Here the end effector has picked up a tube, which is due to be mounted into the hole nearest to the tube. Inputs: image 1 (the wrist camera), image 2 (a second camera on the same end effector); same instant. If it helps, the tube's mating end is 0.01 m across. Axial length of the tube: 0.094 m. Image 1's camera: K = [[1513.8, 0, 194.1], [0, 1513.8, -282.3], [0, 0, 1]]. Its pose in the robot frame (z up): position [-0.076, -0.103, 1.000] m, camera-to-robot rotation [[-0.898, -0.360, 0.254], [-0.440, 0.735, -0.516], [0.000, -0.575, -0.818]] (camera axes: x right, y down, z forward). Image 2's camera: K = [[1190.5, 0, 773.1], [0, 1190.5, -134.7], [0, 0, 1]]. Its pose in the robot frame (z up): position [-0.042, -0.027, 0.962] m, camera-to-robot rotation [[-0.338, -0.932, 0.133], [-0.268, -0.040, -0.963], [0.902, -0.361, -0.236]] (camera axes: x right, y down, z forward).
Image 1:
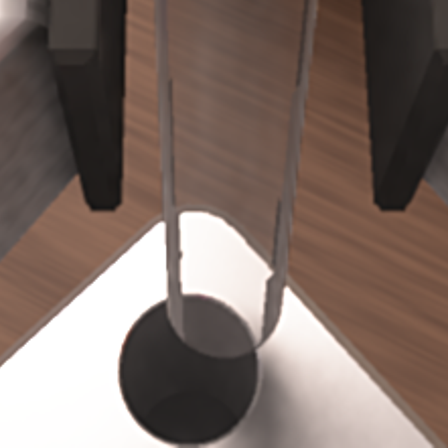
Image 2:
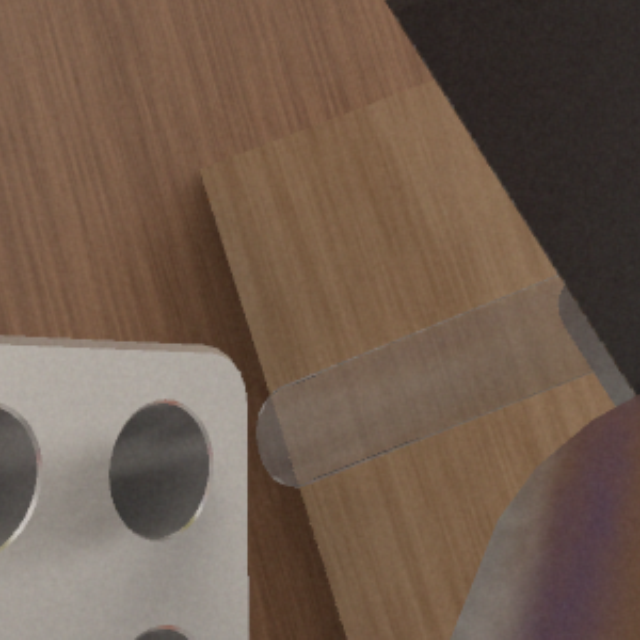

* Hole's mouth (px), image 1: (189, 368)
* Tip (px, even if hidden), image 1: (224, 302)
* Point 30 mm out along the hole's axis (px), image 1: (187, 277)
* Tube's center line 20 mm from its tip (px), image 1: (228, 201)
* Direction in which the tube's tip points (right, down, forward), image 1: [0.00, 0.67, 0.75]
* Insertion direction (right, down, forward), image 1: [0.00, 0.57, 0.82]
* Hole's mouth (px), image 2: (163, 468)
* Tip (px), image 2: (285, 438)
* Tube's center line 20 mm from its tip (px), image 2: (455, 370)
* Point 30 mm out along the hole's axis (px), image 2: (406, 393)
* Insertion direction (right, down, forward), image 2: [-0.90, 0.36, 0.24]
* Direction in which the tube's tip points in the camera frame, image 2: [-0.91, 0.40, 0.13]
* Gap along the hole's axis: 11.8 mm
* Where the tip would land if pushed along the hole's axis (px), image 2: (195, 466)
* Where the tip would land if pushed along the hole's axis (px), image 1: (222, 335)
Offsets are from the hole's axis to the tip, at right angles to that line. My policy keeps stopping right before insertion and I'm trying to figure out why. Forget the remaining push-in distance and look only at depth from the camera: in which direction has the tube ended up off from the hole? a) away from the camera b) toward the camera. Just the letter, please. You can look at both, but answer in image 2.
a
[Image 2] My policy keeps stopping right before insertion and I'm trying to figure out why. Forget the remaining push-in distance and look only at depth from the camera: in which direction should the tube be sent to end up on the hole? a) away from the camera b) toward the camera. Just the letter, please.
b
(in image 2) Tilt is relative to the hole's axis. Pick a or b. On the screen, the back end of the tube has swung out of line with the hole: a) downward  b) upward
b
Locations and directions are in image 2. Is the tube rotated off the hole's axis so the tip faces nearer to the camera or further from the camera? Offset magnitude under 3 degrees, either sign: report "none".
Nearer
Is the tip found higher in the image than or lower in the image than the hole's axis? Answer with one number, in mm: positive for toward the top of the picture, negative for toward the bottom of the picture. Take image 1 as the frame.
+2.8
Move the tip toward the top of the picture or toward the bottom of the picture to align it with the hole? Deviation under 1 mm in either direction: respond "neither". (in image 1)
Down
